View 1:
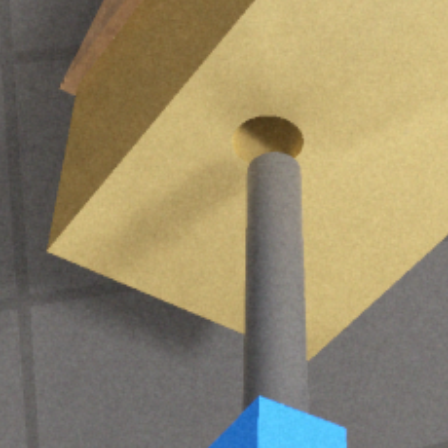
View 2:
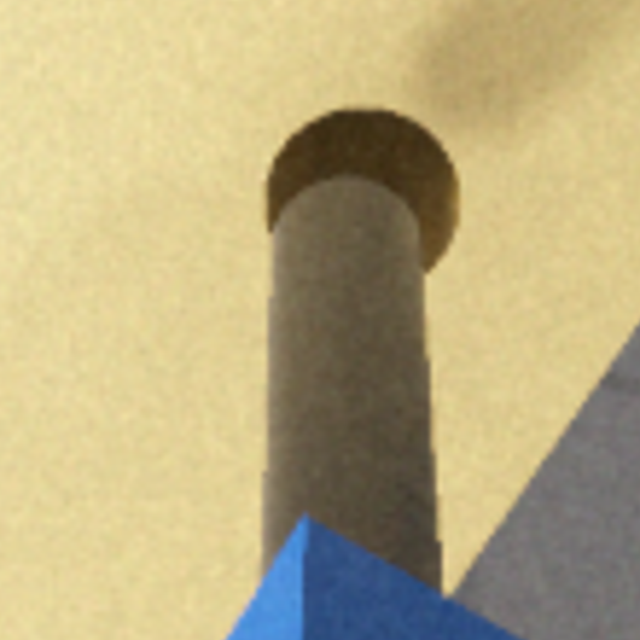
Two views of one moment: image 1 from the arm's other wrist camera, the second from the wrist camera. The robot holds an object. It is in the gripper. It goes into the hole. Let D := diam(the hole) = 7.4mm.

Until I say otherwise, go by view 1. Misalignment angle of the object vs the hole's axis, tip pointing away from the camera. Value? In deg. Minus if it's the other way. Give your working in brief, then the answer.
If it were straight, the object would be seen about 45° from end-on
It's seen about 44° from end-on
Its back end leans 45 - 44 = 1° toward the camera, so its tip points away from the camera
Final answer: 1
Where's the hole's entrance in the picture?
(267, 142)
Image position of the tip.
(274, 168)
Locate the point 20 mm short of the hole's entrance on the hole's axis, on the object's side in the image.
(267, 294)
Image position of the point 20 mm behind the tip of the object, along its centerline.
(275, 326)
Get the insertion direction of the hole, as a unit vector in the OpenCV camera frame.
[0.00, -0.61, 0.80]
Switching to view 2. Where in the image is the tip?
(346, 243)
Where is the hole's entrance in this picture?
(362, 202)
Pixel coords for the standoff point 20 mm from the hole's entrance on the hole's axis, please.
(370, 442)
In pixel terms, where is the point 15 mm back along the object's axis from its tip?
(349, 434)
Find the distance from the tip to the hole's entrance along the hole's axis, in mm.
3.8
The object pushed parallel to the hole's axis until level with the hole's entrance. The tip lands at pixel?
(345, 202)
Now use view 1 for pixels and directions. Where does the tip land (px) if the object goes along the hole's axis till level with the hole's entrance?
(274, 141)
